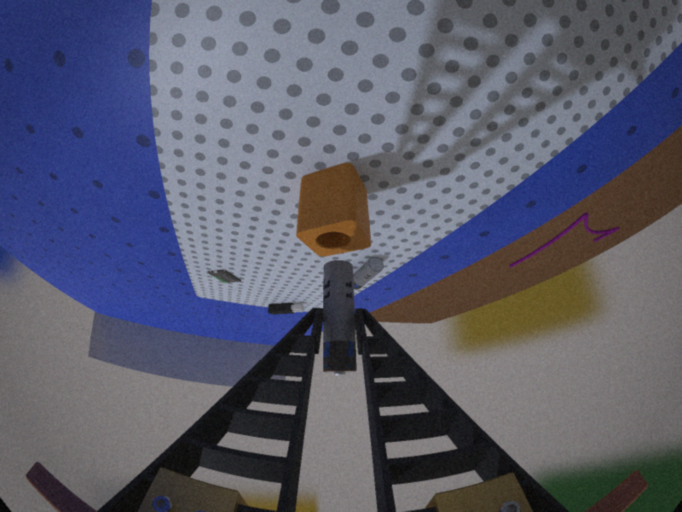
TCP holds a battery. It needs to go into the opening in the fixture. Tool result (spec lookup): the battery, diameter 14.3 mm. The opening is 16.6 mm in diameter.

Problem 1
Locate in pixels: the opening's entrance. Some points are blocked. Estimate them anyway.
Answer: x=333, y=241
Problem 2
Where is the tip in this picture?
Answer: x=338, y=266
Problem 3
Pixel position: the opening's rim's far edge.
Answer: x=333, y=248
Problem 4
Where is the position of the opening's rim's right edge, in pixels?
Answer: x=350, y=241
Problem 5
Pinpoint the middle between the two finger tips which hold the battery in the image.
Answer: x=339, y=313
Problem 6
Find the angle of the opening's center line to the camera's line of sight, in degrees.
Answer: 61°
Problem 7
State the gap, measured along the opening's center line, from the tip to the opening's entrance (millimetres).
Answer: 10.7 mm
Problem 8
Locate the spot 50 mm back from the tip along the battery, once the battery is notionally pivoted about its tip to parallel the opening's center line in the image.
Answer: x=339, y=372
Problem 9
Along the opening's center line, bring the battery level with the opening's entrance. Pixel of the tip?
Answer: x=338, y=246
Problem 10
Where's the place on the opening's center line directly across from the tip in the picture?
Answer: x=333, y=261
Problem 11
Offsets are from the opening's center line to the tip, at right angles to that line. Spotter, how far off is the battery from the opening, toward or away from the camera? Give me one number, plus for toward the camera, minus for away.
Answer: -5.7 mm
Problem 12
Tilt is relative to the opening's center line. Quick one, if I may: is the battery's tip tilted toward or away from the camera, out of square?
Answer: Away
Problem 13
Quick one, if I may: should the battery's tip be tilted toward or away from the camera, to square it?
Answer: Toward
